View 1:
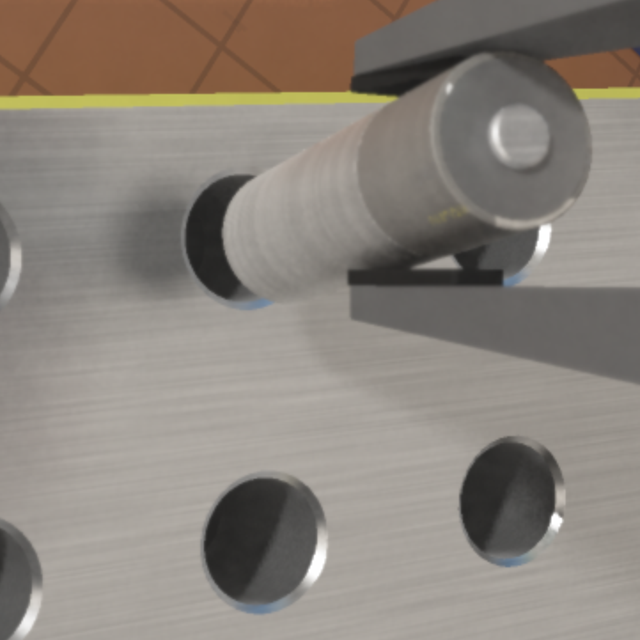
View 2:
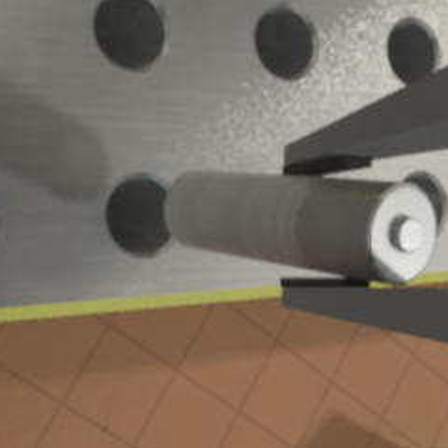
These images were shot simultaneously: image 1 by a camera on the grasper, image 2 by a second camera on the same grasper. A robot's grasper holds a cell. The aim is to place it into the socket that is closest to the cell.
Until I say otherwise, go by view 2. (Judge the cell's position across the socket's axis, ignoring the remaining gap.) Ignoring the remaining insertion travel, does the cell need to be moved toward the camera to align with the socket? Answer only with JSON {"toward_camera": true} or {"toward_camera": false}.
{"toward_camera": true}
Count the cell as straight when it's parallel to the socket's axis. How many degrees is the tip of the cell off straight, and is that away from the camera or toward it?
5°, toward the camera
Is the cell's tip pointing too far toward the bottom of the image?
No
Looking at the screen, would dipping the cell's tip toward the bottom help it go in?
Yes
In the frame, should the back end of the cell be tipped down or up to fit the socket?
up
